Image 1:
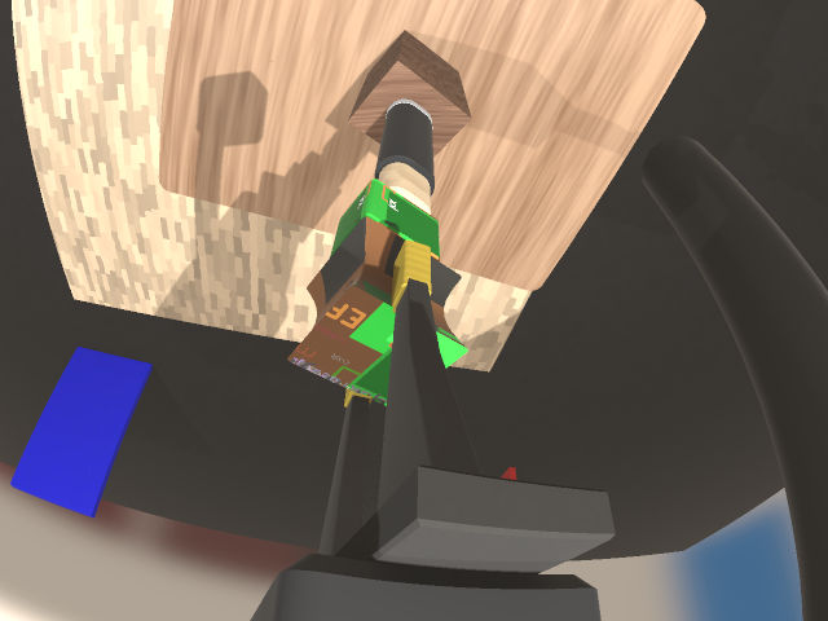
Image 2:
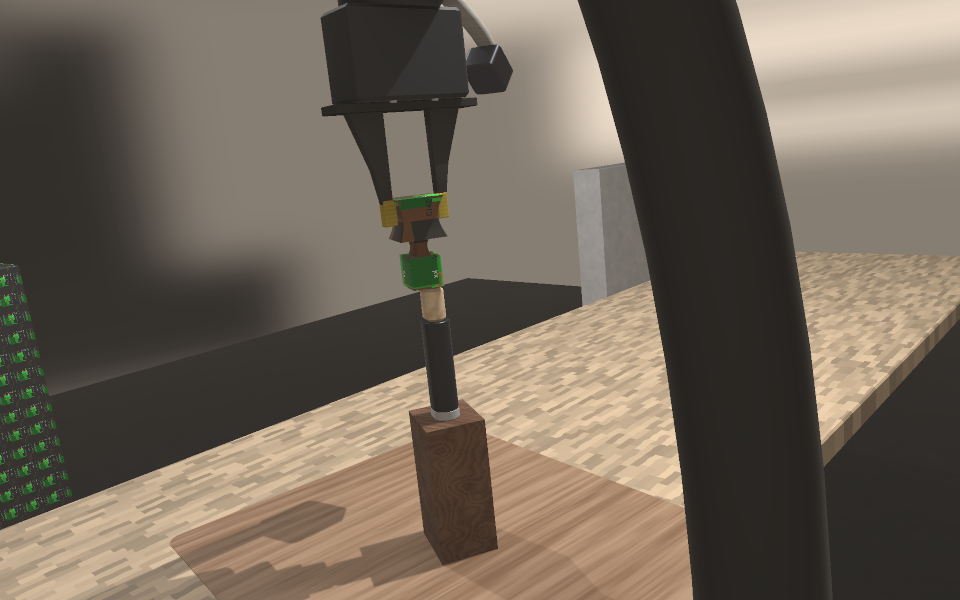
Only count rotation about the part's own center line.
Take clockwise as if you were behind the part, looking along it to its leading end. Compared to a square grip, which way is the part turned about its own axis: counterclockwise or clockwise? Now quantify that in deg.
Clockwise, 17°
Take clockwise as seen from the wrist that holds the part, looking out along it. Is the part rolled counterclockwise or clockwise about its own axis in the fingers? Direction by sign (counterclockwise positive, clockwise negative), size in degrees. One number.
-17
